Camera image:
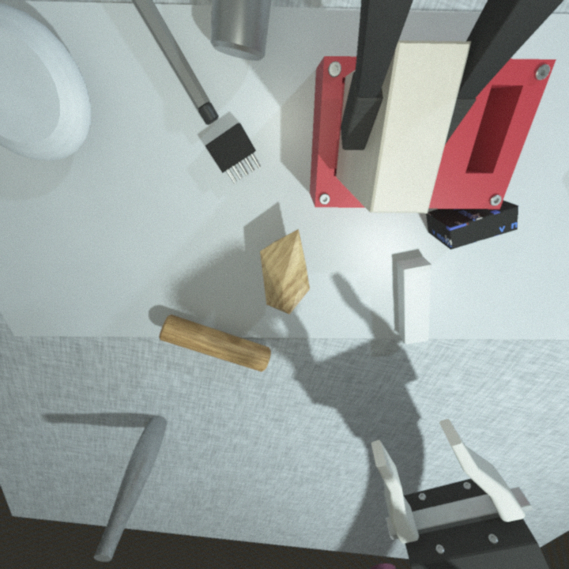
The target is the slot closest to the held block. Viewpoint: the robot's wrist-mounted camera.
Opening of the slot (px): (356, 130)
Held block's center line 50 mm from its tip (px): (389, 134)
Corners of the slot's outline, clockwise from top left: (342, 77), (383, 77), (369, 176), (333, 176)
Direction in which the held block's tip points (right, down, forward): [-0.01, -0.49, 0.87]
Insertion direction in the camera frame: [-0.01, -0.49, 0.87]
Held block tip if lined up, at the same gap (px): (359, 130)
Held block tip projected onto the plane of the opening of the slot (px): (356, 130)

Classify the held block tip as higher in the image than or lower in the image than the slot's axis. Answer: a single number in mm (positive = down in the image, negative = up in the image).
0.0

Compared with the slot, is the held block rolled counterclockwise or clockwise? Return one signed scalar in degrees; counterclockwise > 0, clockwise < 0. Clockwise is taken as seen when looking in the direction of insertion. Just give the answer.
0

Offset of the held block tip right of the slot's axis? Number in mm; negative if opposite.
0.0
